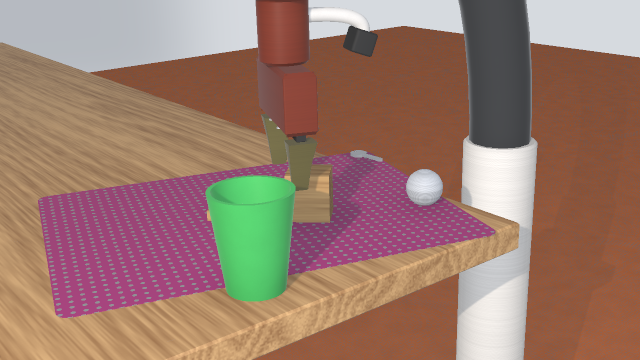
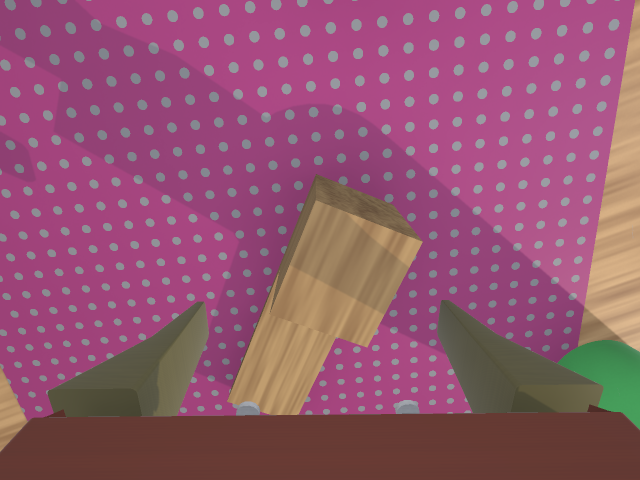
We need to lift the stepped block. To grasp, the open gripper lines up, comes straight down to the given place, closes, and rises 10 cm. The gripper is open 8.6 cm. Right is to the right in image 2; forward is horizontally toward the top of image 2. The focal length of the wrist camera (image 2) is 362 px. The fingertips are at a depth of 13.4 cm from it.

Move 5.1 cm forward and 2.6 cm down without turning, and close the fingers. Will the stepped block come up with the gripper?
No.

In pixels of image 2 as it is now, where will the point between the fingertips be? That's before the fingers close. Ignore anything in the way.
(322, 167)
